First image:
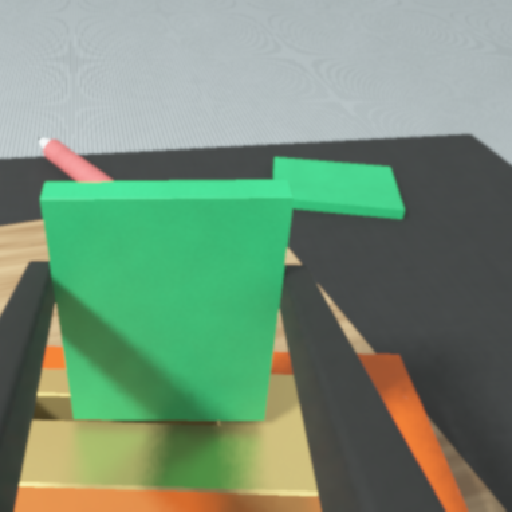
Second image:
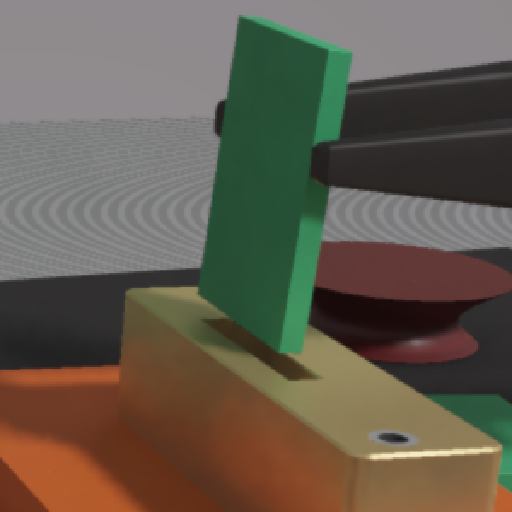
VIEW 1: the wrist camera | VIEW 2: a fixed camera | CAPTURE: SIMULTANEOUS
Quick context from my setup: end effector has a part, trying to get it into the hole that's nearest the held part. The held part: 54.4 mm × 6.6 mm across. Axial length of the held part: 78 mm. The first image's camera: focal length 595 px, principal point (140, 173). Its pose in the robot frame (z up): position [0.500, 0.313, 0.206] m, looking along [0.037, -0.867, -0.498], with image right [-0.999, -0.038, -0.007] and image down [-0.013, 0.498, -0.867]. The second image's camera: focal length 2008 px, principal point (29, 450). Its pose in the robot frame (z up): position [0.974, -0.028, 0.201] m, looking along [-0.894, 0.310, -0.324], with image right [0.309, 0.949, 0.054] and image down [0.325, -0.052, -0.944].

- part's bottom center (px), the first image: (168, 410)
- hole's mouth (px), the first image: (121, 408)
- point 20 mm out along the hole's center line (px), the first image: (120, 360)
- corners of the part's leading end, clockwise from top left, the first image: (76, 399), (261, 401), (264, 421), (73, 419)
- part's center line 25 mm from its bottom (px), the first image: (167, 352)
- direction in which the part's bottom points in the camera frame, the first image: [0.03, 0.84, 0.55]
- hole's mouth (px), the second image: (259, 347)
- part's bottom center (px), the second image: (247, 323)
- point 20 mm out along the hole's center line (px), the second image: (266, 274)
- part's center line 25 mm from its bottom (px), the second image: (261, 232)
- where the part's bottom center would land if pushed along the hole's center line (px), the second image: (246, 333)
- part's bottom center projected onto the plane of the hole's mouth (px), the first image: (168, 416)
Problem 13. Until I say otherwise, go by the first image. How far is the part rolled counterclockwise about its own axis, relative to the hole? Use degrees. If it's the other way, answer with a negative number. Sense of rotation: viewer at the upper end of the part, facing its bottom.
0.3
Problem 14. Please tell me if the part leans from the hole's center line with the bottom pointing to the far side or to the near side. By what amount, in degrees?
3.3° to the far side
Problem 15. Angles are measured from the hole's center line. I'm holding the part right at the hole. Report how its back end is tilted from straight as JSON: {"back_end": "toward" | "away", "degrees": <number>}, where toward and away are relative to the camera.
{"back_end": "toward", "degrees": 3.3}
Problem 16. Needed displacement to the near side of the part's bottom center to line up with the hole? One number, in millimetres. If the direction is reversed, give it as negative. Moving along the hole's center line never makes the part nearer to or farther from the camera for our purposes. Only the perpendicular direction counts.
-2.9
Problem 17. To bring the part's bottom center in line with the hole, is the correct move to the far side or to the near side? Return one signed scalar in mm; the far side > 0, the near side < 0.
2.9
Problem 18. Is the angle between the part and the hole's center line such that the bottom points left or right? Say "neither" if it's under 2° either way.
neither
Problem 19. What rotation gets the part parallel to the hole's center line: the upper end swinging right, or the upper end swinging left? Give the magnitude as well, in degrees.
1.5° right
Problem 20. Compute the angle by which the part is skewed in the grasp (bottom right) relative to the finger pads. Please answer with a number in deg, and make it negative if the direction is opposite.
1.4
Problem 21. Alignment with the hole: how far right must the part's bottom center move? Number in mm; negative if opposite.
-13.7
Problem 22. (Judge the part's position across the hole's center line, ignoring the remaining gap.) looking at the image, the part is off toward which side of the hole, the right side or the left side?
the right side
